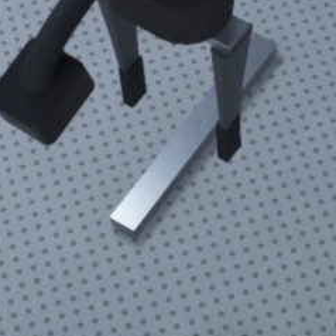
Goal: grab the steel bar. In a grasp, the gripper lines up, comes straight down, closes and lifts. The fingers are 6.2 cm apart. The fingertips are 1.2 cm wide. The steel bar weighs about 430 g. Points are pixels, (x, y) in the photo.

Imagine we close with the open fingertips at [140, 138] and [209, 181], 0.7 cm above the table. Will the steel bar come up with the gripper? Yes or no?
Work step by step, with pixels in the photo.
Way in: clear.
The fingers overlap it by 0.7 cm from their tips.
Width at the pads: 2.0 cm
Once gripped, the pads press on it head-on.
Weight: about 430 g
Center of mass: [197, 132], 2.9 cm horizontally from the middle of where it's gripped
The pads can hold that.
Answer: Yes
